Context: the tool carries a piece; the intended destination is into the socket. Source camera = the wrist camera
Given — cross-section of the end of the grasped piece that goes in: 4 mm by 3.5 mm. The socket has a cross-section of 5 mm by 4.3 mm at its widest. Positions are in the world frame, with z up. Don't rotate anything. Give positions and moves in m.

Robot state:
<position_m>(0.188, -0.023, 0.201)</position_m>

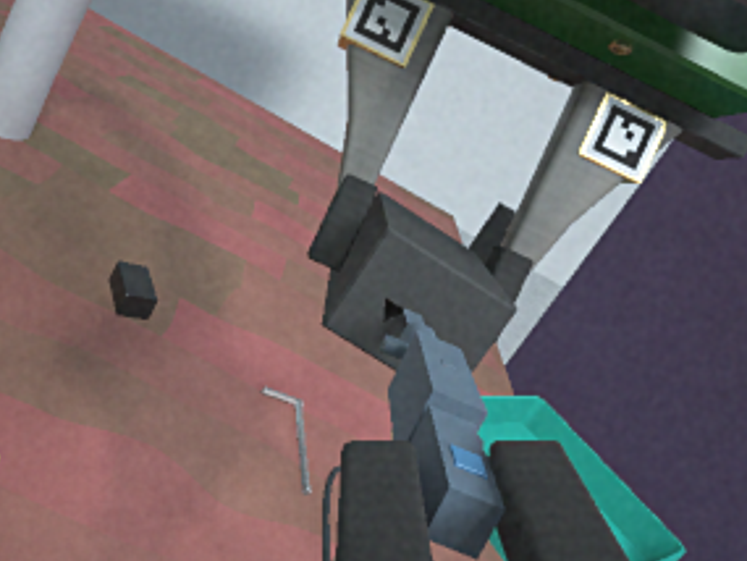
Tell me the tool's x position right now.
0.188 m
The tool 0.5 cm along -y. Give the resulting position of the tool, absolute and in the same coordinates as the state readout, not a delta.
(0.188, -0.028, 0.201)
